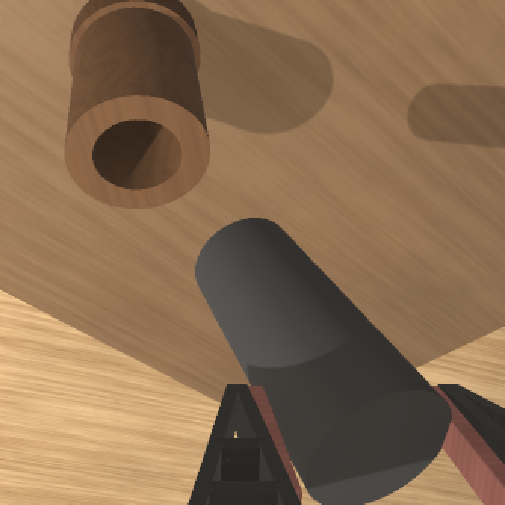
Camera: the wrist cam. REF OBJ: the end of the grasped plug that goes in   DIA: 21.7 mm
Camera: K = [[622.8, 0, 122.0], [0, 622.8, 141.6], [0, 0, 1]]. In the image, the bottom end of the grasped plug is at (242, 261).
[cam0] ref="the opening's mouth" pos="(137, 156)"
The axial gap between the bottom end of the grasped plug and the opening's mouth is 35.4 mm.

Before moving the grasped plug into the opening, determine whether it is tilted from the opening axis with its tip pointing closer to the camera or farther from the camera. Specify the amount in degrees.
Farther, 9°
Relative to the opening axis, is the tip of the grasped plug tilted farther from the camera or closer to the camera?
Farther
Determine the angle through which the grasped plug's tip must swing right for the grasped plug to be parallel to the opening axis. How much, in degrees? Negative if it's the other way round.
17
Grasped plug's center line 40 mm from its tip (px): (361, 425)
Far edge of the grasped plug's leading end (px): (247, 298)
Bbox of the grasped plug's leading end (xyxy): [195, 217, 289, 301]
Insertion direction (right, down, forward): [0.00, -0.62, 0.79]
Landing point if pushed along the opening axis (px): (220, 150)
